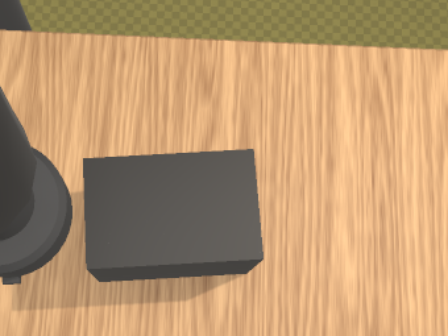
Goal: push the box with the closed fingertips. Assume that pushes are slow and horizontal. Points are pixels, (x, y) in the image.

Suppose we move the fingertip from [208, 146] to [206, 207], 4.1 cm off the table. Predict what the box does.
It slides, and turns clockwise by about 20° (seen from above).
